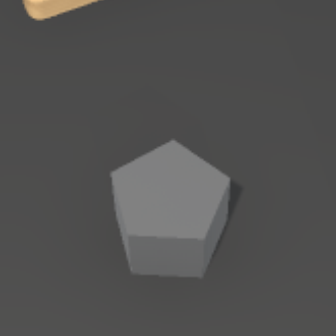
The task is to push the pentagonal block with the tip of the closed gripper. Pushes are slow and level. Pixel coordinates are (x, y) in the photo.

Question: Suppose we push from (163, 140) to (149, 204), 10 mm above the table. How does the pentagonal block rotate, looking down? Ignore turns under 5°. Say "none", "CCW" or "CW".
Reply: CCW

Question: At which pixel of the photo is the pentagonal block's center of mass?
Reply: (169, 213)
